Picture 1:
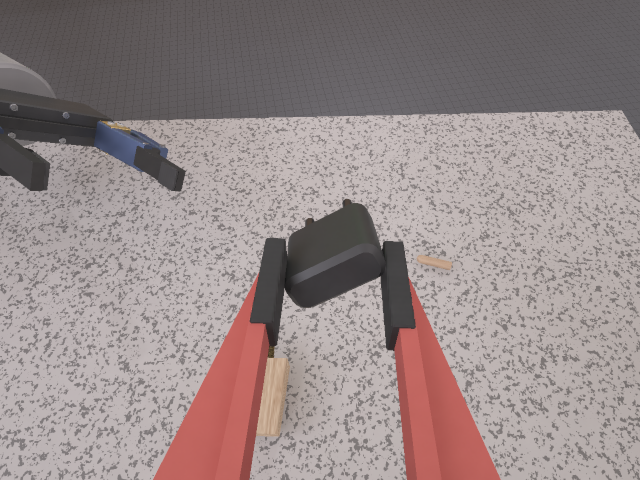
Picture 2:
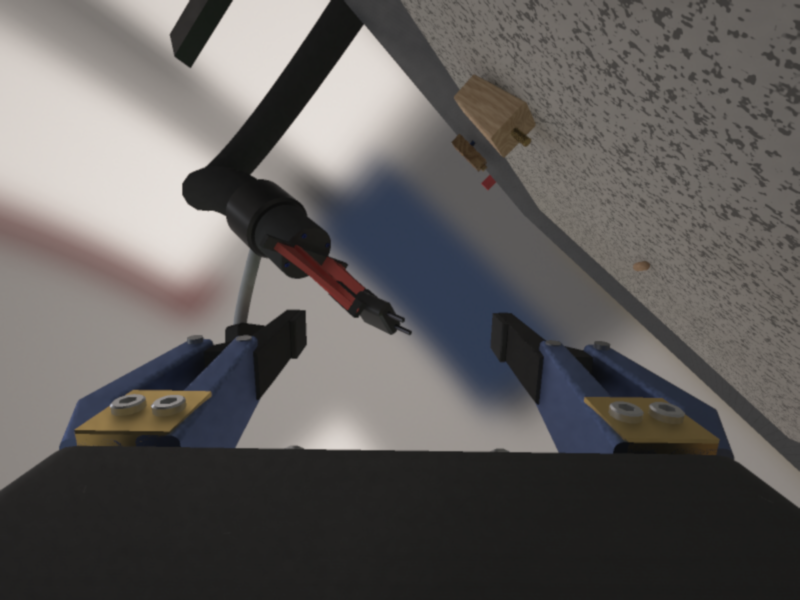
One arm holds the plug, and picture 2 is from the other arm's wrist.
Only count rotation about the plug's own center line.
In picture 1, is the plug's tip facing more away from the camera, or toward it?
Away
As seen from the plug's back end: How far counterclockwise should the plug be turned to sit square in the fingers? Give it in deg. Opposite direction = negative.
-29
